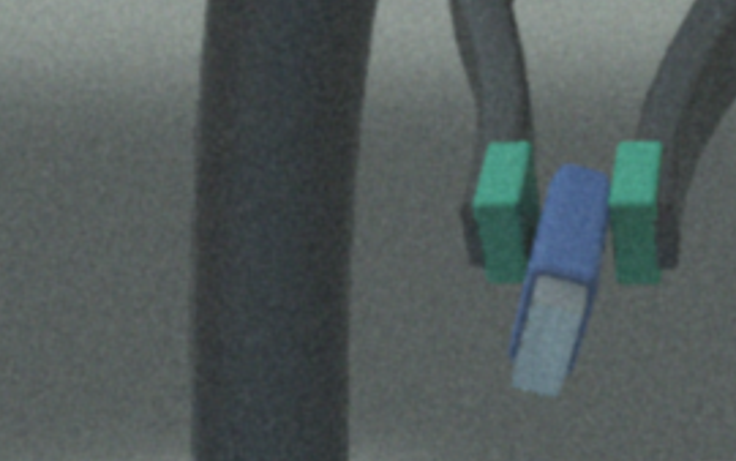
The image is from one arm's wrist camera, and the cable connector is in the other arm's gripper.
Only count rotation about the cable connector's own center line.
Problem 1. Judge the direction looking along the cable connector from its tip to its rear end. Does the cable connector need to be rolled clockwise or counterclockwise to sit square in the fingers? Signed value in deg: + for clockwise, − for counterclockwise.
-18

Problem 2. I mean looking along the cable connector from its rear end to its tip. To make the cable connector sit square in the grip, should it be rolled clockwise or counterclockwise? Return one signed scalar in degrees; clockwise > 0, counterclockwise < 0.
18

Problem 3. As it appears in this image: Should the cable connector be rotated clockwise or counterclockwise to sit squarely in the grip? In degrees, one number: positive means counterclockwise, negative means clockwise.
18

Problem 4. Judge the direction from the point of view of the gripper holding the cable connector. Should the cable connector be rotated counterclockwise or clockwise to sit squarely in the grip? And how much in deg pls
18° clockwise
